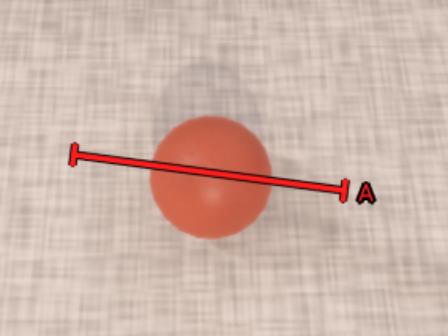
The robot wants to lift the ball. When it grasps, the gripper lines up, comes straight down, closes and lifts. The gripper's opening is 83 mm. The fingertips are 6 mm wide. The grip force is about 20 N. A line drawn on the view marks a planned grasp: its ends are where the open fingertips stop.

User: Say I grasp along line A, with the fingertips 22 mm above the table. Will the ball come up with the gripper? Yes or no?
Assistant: Yes
